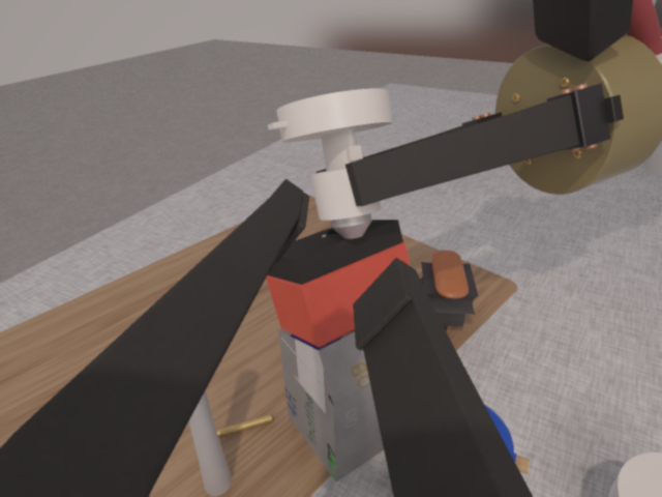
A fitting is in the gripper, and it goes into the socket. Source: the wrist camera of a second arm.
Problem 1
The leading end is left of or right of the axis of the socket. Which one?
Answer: right
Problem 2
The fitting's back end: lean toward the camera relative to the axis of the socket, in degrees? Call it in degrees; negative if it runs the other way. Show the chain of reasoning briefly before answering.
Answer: If it were straight, the fitting would be seen about 79° from end-on
It's seen about 81° from end-on
Its back end leans 81 - 79 = 2° away from the camera, so its leading end points toward the camera
Final answer: -2
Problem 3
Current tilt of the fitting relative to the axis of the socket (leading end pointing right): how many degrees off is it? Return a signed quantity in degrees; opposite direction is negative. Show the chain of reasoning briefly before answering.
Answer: Leading end at [353, 236]
50 mm back along its center line: [336, 129]
If it were straight, that would be at [327, 131]
The difference has a component of 9.8 px right
At about 2.21 px/mm, that's 9.8 / 2.21 = 4.4 mm
Its back end leans asin(4.4 / 50) = 5° that way, so its leading end points left
Final answer: -5
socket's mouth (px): [344, 228]
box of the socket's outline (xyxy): [326, 223, 363, 234]
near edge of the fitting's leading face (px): [354, 238]
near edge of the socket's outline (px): [345, 232]
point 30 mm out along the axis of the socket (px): [330, 174]
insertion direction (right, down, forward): [0.25, 0.95, 0.21]
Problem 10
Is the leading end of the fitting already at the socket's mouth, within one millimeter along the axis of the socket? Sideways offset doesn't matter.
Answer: yes
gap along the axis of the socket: 0.6 mm
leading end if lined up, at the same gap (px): [344, 227]
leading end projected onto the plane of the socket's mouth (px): [354, 237]
